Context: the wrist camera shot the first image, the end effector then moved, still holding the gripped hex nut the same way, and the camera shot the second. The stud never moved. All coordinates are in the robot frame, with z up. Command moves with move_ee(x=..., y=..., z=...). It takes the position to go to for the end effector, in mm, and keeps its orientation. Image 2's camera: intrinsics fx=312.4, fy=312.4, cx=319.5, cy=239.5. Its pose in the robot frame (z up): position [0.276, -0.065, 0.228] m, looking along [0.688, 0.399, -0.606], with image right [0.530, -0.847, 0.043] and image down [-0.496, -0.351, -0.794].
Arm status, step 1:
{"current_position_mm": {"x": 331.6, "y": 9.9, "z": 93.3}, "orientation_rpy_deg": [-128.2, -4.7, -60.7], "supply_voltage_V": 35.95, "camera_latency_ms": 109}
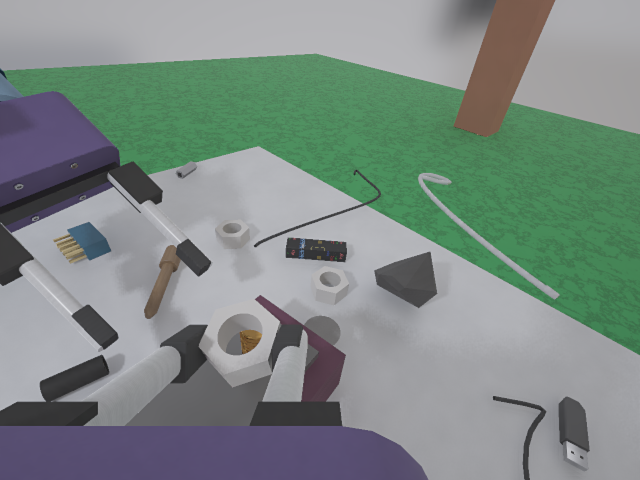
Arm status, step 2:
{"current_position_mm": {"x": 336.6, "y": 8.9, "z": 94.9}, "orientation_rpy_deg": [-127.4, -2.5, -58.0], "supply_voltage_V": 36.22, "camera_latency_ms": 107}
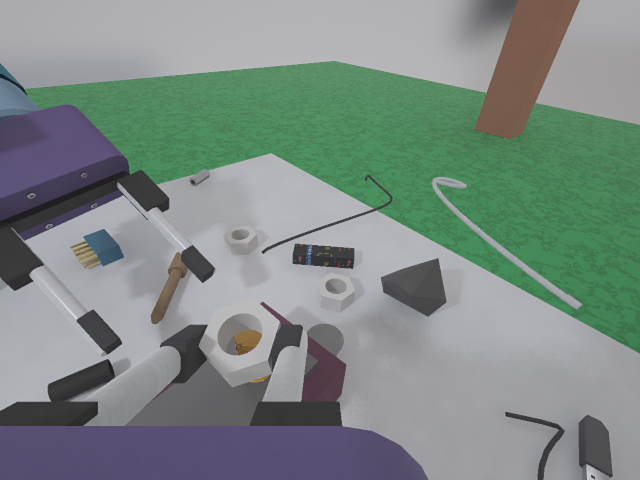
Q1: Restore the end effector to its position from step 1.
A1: move_ee(x=331.6, y=9.9, z=93.3)

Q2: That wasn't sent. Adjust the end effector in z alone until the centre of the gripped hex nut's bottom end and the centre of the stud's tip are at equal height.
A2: move_ee(x=336.6, y=8.9, z=88.7)
